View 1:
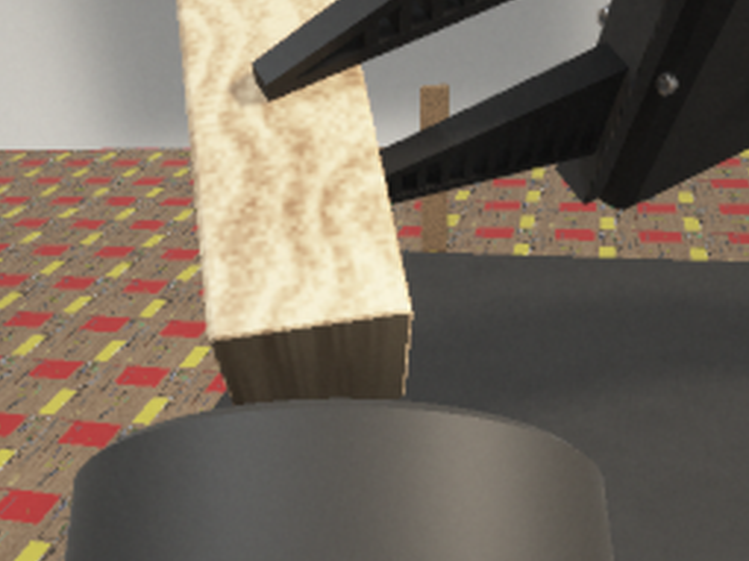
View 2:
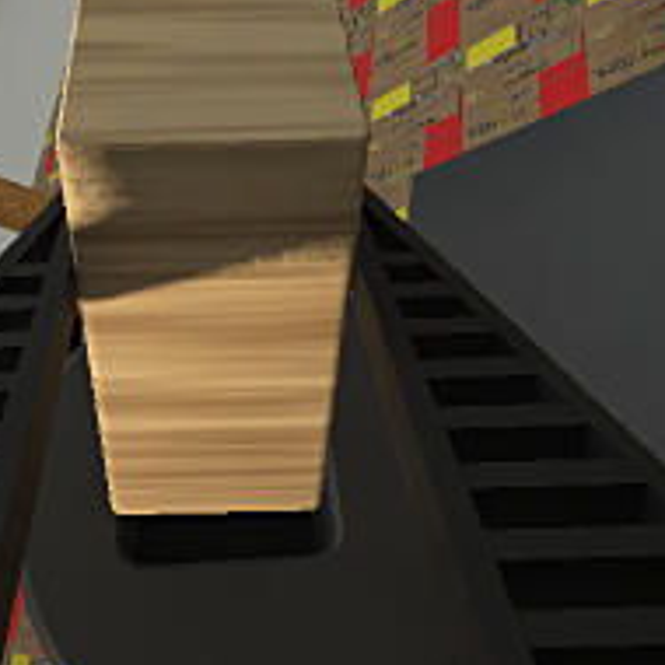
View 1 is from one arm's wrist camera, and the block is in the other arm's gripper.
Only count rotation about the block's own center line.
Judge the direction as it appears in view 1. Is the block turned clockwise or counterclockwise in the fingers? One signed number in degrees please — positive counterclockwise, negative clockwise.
-0.1
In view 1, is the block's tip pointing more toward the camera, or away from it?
Toward
